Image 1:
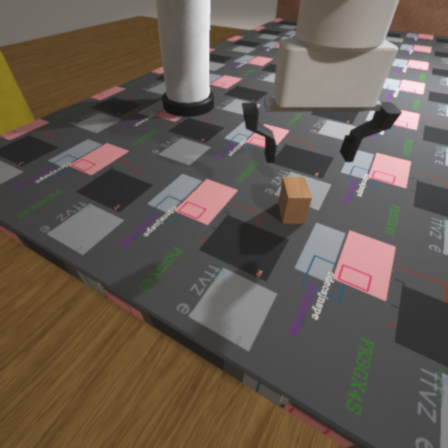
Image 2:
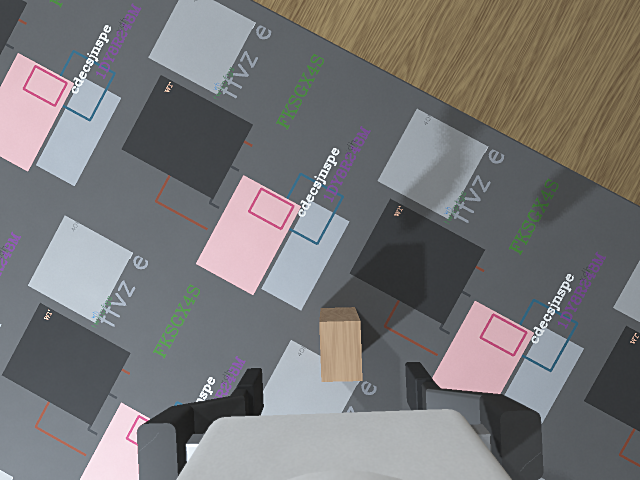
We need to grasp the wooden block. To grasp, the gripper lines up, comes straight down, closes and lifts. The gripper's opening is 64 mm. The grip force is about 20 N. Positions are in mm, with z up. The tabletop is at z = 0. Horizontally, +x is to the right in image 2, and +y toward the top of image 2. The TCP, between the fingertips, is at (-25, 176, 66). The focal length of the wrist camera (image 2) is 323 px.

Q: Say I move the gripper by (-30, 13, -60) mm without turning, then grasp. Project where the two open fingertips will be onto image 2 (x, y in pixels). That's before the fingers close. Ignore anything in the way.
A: (235, 323) and (335, 319)

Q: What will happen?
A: A finger hits the wooden block on the way in.

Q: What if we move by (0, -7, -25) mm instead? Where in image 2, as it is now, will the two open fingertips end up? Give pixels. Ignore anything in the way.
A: (272, 379) and (394, 375)

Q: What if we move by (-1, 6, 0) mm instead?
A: (260, 373) and (403, 368)
